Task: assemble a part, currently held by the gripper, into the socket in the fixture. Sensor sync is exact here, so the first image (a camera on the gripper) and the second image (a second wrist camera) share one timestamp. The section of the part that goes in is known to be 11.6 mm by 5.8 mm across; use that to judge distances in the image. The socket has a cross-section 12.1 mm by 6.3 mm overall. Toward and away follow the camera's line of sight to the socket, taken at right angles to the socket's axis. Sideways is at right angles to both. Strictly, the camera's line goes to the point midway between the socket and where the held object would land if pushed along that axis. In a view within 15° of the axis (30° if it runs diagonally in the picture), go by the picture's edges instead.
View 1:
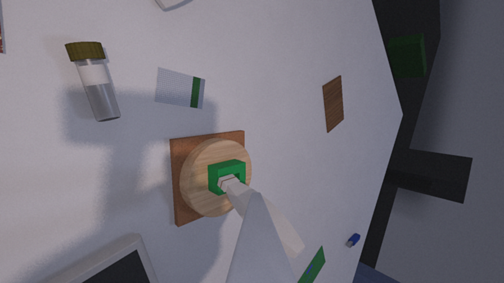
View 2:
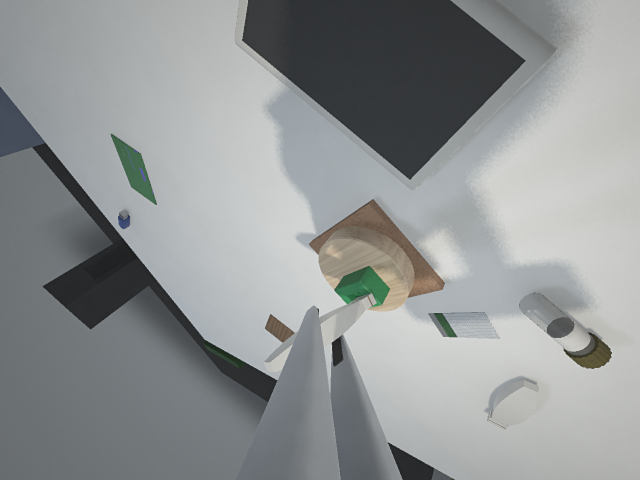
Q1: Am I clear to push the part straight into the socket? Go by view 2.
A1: No. Swing the part's rear end 19.0° to the right and 8.5° further from the camera, pivoting on its tip. Shift the part 6 mm to the left and 7 mm further from the camera. Then guide it straight in.
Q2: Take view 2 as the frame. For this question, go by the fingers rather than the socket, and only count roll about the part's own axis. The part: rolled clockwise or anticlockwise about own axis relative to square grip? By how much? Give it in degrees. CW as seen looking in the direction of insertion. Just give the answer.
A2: Anticlockwise, 0.3°
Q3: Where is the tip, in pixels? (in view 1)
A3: x=224, y=179
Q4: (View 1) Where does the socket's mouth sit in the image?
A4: x=233, y=178
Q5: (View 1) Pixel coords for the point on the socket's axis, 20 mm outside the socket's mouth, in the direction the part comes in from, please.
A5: x=252, y=186
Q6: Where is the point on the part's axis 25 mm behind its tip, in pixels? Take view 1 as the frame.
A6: x=248, y=202
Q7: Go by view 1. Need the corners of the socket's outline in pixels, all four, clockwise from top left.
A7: x=226, y=176, x=239, y=172, x=239, y=180, x=226, y=185
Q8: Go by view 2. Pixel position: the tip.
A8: x=367, y=299
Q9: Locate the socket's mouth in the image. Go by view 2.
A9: x=356, y=297
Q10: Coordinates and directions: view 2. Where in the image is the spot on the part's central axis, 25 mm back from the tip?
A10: x=336, y=320
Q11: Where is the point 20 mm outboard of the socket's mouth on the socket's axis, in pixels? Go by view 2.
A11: x=340, y=324
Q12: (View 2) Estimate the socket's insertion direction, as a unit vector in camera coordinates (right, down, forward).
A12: [0.52, -0.59, 0.62]
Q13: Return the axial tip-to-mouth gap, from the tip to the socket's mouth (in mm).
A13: 1 mm
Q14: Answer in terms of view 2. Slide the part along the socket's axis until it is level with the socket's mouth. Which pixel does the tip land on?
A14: x=368, y=297
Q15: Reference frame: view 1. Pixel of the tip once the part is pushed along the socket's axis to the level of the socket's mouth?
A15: x=223, y=178
